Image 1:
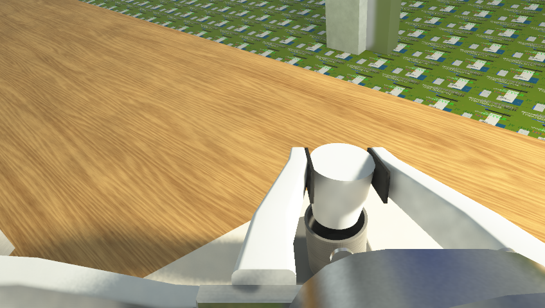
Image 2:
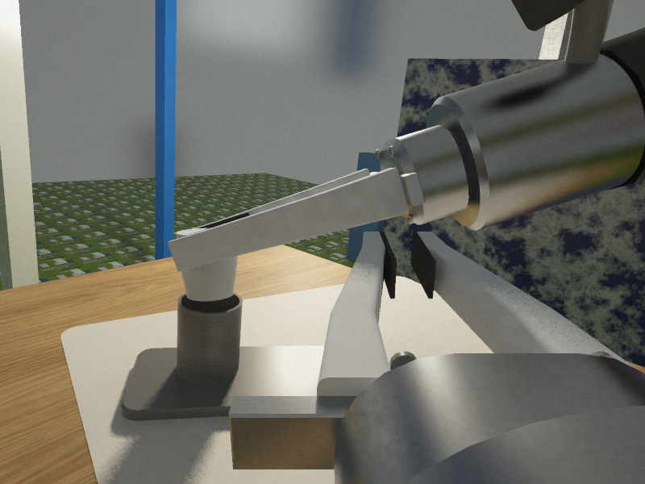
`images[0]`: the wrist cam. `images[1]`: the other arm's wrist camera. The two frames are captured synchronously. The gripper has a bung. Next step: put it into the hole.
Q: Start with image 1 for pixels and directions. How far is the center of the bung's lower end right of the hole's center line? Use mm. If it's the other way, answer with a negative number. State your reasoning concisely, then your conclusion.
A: Lower end at (335, 212), hole at (335, 217)
Gap along the axis ≈ 3.0 mm
Pushed straight in, it lands at (335, 216)
Its miss has a component of 0.0 px right
Scale that way ≈ 1.97 px/mm
Offset = 0.0 / 1.97 = 0.0 mm
So: 0.0

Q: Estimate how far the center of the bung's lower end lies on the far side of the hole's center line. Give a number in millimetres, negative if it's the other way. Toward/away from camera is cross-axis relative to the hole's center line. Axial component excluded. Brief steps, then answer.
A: Image 1: lower end at (335, 212), hole at (335, 217)
Image 2: lower end at (210, 294), hole at (210, 300)
Let g be the gap along the axis, d the offset away from image 1's camera, and s the offset to the right in image 1
s ≈ 0.0 mm
In image 1 it looks 2.1 mm out along the axis: 0.64 g + 0.76 d = 2.1
In image 2 it looks 2.8 mm out along the axis: 0.92 g + 0.1 d + 0.39 s = 2.8
Solving: g = 3.0 mm, d = 0.2 mm
So: 0.2

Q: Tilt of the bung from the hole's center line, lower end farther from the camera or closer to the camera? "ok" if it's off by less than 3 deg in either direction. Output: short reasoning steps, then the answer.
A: Lower end at (335, 212)
30 mm back along its center line: (341, 165)
If it were straight, that would be at (334, 169)
The difference has a component of 4.8 px farther from the camera
At about 1.47 px/mm, that's 4.8 / 1.47 = 3.3 mm
Its upper end leans asin(3.3 / 30) = 6° that way, so its lower end points closer to the camera
So: closer

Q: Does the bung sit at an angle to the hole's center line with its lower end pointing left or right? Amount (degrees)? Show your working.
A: Lower end at (335, 212)
30 mm back along its center line: (341, 165)
If it were straight, that would be at (334, 169)
The difference has a component of 7.3 px right
At about 2.2 px/mm, that's 7.3 / 2.2 = 3.3 mm
Its upper end leans asin(3.3 / 30) = 6° that way, so its lower end points left
So: left, 6 deg

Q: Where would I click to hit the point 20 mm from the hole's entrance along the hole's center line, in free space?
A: (334, 189)

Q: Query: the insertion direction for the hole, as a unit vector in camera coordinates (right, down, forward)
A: [0.12, 0.76, 0.64]

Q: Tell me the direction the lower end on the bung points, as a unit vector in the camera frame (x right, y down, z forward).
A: [0.00, 0.82, 0.57]

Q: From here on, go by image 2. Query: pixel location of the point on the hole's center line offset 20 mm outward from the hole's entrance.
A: (212, 263)

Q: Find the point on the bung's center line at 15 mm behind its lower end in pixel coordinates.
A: (209, 266)

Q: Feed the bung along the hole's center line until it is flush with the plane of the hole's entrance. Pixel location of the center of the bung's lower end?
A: (210, 300)

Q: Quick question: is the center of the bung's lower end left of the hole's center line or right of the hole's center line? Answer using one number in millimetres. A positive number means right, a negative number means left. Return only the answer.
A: -0.2
